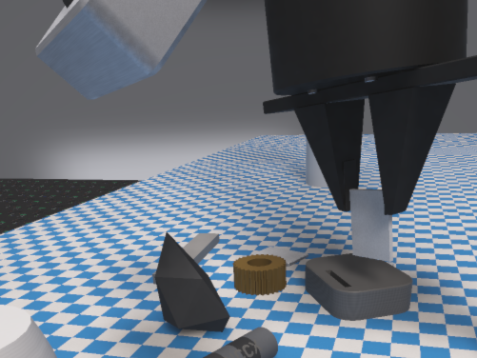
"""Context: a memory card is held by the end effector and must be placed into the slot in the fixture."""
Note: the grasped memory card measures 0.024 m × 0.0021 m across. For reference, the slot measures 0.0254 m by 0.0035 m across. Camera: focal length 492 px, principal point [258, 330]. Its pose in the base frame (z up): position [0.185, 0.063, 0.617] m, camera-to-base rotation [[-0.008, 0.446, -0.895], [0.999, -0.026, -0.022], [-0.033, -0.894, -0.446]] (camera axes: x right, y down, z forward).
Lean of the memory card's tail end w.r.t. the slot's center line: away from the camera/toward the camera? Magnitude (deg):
3 degrees away
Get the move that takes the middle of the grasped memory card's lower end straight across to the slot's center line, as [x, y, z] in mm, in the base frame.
[-8.2, -14.9, 0.0]
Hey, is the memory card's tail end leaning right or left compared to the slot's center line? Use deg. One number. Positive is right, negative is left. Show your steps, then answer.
Lower end at [372, 258]
30 mm back along its center line: [369, 194]
If it were straight, that would be at [376, 194]
The difference has a component of 6.9 px left
At about 2.26 px/mm, that's 6.9 / 2.26 = 3.1 mm
Its tail end leans asin(3.1 / 30) = 6° that way, so its lower end points right
=> -6
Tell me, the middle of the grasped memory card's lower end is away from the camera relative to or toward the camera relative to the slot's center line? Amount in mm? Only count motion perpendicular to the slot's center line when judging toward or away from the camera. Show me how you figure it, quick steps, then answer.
Lower end at [372, 258], slot at [337, 278]
Gap along the axis ≈ 12.9 mm
Pushed straight in, it lands at [370, 283]
Its miss has a component of 3.8 px toward the camera
Scale that way ≈ 0.71 px/mm
Offset = 3.8 / 0.71 = 5.4 mm
=> 5.4 mm toward
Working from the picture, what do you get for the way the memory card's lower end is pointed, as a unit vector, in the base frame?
[0.08, 0.09, -0.99]
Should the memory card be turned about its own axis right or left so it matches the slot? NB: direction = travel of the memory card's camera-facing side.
left
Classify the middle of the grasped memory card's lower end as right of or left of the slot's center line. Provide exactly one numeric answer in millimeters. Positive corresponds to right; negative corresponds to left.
+16.1
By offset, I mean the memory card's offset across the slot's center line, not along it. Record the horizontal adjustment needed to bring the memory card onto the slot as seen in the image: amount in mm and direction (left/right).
16.1 mm left
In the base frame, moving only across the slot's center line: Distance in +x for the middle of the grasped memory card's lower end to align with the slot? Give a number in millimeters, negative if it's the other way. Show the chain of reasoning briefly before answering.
Move right ≈ -16.1 mm, along [0.18, 0.98, 0.00]
Move away from the camera ≈ 5.3 mm, along [-0.98, 0.18, 0.00]
x: -16.1 × 0.18 + 5.3 × -0.98 = -8.1 mm
=> -8.1
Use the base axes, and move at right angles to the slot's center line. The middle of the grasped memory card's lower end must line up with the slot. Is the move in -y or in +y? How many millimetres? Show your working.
Move right ≈ -16.1 mm, along [0.18, 0.98, 0.00]
Move away from the camera ≈ 5.3 mm, along [-0.98, 0.18, 0.00]
y: -16.1 × 0.98 + 5.3 × 0.18 = -14.8 mm
=> 14.8 mm -y
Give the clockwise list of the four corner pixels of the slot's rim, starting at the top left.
[324, 270], [330, 269], [351, 286], [345, 287]
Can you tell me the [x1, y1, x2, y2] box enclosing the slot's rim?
[324, 269, 351, 287]
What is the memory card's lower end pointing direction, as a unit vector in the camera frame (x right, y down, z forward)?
[0.12, 0.92, 0.37]
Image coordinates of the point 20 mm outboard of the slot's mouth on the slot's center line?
[339, 239]
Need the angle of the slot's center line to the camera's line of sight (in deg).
70
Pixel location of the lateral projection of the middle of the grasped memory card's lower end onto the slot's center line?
[338, 253]
